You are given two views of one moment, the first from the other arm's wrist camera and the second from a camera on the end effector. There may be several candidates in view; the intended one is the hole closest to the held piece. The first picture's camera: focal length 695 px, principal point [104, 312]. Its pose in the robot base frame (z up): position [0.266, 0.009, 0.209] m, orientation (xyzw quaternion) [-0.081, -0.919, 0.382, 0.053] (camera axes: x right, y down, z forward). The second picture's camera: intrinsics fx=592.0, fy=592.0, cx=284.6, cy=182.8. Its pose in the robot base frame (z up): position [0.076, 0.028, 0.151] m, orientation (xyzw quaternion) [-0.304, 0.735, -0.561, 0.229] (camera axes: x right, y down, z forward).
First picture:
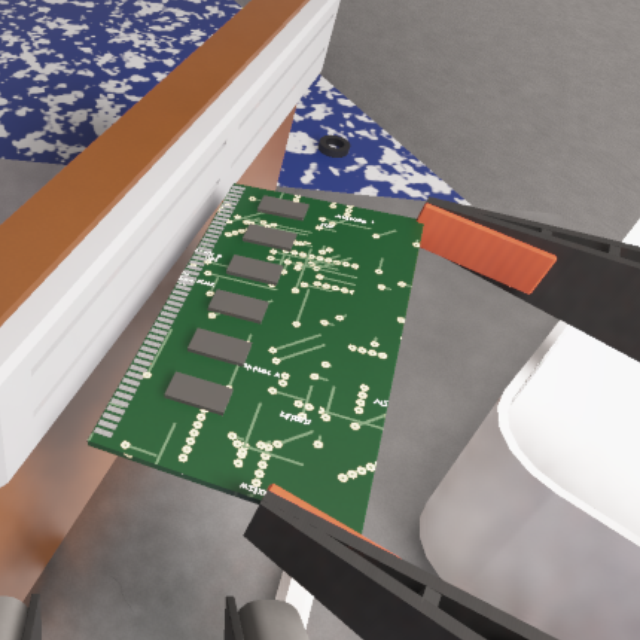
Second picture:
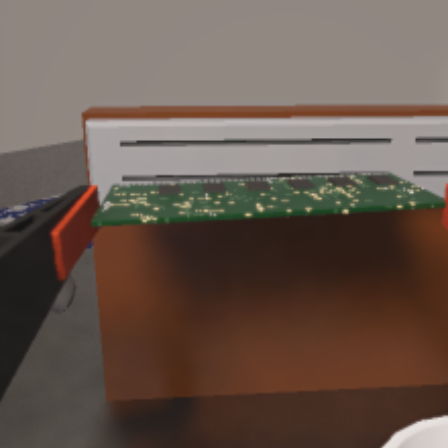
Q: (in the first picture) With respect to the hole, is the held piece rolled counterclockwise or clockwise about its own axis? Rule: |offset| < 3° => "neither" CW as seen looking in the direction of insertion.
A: neither
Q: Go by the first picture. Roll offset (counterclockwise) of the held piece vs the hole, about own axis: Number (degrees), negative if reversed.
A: 0
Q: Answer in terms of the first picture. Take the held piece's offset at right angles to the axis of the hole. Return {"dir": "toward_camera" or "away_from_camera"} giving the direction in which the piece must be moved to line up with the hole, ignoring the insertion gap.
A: {"dir": "away_from_camera"}
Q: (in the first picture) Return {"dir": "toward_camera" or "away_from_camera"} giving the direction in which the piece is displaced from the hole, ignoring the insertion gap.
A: {"dir": "toward_camera"}
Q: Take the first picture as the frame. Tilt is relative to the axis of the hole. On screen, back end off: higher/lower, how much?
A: Higher, 7°
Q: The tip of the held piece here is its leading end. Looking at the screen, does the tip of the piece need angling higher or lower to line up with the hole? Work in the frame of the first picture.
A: Higher
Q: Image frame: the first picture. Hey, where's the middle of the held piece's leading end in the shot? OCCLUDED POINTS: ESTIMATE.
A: [173, 289]
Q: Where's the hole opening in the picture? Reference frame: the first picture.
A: [143, 276]
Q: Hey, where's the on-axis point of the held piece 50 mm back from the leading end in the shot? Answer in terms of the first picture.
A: [393, 345]
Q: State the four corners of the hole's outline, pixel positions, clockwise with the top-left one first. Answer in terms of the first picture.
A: [217, 181], [215, 187], [39, 410], [39, 404]
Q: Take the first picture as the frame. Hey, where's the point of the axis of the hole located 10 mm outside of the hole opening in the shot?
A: [180, 291]
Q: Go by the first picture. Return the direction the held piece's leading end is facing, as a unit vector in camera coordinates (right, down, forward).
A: [-0.91, -0.25, 0.33]
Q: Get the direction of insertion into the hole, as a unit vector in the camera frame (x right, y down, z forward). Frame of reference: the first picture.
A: [-0.87, -0.37, 0.33]
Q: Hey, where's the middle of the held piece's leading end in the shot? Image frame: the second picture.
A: [256, 180]
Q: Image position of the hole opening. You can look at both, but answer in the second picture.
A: [258, 176]
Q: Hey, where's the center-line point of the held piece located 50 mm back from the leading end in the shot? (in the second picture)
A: [279, 212]
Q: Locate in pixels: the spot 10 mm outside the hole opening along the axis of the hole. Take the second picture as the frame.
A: [260, 183]
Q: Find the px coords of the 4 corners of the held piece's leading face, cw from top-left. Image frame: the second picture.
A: [120, 184], [382, 172], [382, 176], [120, 188]
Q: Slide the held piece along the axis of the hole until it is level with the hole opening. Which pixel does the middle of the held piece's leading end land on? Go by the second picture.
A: [255, 174]
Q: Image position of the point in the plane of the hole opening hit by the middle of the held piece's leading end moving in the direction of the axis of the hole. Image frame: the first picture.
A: [141, 276]
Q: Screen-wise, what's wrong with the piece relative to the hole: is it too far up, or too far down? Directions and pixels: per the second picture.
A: It's too far up on the screen.
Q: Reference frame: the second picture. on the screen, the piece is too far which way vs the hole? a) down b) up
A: b
